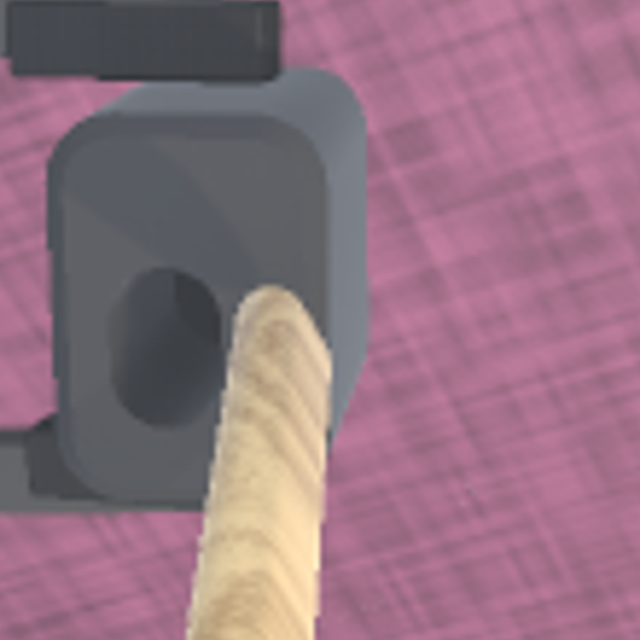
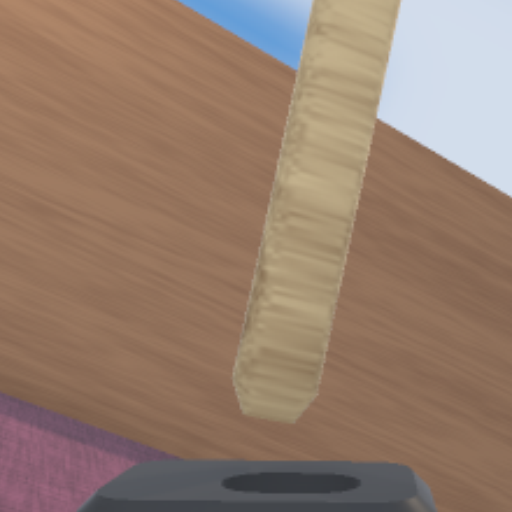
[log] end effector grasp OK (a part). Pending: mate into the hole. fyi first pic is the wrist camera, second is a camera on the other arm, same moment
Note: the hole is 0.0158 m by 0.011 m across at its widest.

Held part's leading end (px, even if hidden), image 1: [286, 322]
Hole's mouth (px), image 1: [165, 349]
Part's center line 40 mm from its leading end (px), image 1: [262, 541]
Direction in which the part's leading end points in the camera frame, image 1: [0.00, -0.45, 0.89]
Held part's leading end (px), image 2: [268, 418]
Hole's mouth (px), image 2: [291, 482]
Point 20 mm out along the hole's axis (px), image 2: [292, 303]
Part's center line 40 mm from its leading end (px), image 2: [334, 107]
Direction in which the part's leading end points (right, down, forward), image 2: [-0.21, 0.98, 0.00]
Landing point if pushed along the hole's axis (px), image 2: [268, 461]
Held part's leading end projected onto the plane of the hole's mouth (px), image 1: [293, 309]

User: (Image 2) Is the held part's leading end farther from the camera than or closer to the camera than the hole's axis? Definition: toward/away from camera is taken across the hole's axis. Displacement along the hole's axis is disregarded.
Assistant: Farther

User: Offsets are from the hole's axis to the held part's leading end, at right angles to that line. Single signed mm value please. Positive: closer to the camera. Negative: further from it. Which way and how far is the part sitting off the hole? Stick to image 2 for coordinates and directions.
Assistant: -13

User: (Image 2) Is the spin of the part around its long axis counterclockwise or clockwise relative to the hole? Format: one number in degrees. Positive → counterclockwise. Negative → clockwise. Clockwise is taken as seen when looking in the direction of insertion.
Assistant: 25.5

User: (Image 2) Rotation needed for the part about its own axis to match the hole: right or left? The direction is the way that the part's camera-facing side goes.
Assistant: Left

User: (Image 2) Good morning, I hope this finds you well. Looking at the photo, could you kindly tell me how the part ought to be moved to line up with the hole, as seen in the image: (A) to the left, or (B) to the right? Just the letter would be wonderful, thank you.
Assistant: B

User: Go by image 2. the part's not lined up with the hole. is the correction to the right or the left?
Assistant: to the right

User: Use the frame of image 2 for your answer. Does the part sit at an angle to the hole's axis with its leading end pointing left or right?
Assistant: Left

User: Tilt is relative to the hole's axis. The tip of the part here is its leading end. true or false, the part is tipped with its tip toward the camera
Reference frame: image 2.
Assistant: true

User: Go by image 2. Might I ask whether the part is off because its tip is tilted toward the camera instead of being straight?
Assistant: Yes
